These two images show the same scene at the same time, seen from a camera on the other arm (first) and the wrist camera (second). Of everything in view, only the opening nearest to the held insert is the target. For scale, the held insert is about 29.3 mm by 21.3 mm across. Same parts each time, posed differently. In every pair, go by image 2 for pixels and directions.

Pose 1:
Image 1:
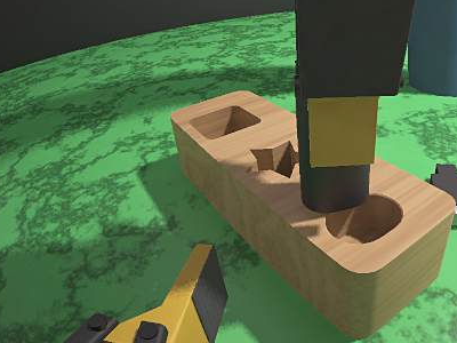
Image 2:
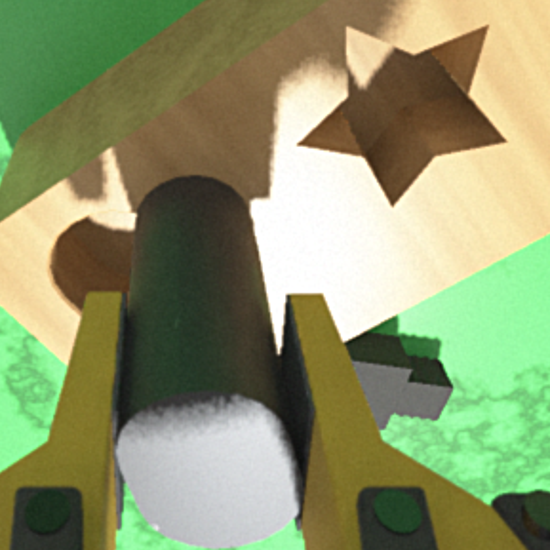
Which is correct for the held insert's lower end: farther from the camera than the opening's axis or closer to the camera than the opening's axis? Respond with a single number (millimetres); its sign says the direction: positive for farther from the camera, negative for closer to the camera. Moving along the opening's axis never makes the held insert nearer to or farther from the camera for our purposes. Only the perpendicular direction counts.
-10.8
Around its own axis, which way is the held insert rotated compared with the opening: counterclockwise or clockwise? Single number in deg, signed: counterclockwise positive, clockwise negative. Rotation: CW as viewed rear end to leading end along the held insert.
-21
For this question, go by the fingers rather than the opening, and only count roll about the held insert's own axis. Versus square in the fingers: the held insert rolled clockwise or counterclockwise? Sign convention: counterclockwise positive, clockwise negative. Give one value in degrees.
16
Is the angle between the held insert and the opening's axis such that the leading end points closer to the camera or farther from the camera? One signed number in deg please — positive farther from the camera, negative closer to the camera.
0

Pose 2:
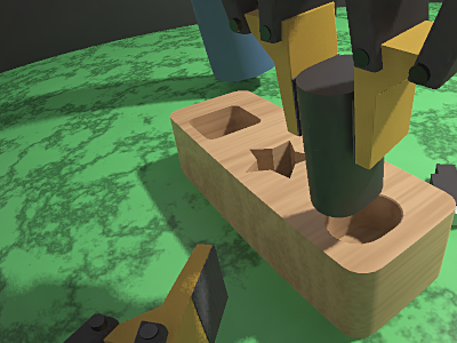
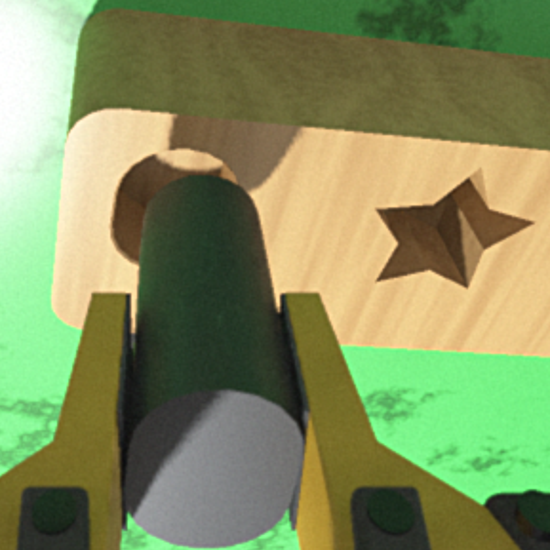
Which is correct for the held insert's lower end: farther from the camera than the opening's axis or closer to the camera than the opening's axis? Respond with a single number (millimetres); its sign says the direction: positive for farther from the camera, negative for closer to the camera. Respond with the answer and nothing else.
-6.8
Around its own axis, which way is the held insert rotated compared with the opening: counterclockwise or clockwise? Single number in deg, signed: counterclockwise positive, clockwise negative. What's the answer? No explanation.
2
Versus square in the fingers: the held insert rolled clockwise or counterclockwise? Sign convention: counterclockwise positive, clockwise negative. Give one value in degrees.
-6
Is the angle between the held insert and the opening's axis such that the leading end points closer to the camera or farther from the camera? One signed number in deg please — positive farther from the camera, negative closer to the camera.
8

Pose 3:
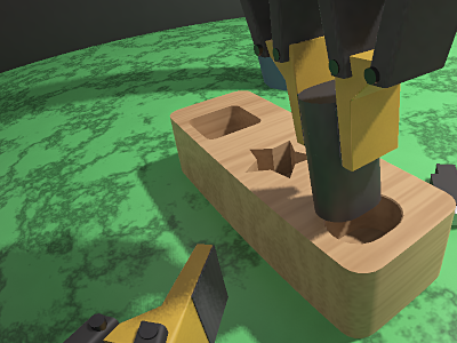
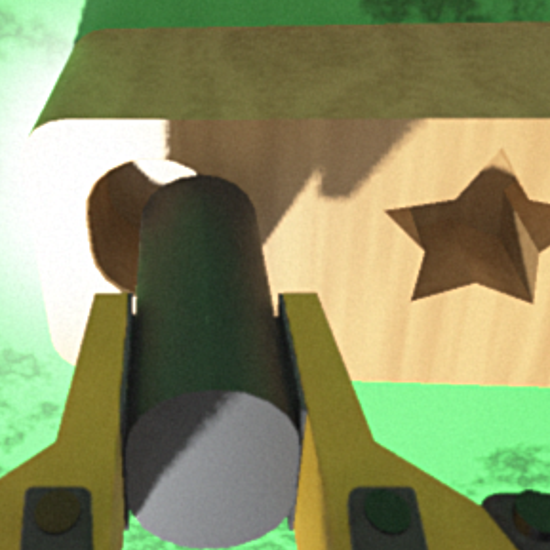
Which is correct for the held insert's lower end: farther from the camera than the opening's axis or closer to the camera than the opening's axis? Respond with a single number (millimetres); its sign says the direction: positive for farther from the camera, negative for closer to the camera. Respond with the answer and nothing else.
-2.0
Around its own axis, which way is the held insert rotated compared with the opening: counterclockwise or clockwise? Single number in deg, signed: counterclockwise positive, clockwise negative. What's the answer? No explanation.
-3
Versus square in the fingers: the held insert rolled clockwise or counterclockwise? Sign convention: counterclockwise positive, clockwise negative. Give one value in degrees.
0
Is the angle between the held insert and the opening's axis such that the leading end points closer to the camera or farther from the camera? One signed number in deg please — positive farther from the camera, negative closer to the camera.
3

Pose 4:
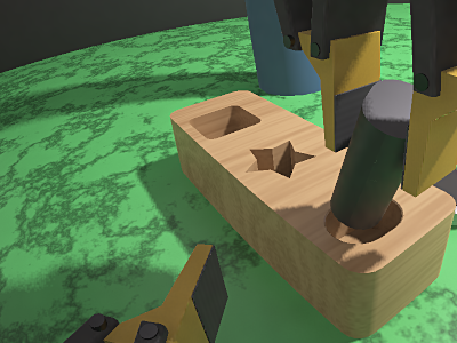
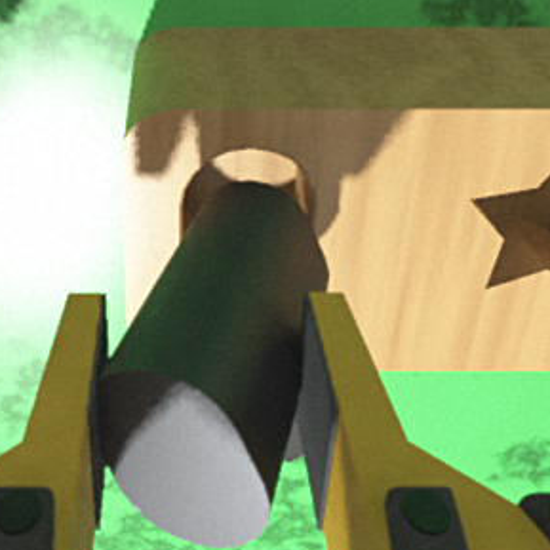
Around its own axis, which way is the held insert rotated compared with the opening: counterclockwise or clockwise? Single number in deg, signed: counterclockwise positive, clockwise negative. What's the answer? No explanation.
26
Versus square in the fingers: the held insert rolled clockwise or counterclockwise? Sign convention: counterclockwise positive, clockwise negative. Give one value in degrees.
26
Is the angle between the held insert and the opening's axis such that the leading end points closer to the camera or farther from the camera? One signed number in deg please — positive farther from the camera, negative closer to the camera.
6
